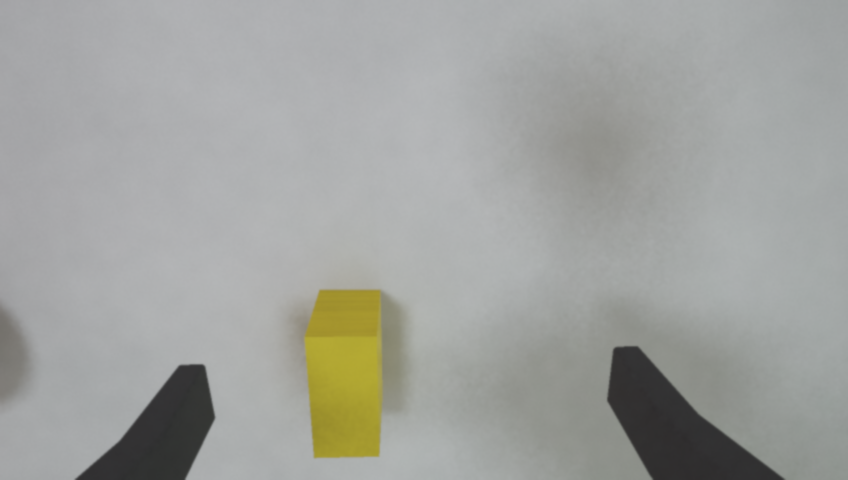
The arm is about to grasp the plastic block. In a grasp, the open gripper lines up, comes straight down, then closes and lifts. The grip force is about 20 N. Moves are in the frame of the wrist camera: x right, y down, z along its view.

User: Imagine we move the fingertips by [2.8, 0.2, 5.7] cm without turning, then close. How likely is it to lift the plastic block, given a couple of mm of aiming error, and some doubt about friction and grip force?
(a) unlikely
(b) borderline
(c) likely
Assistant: a
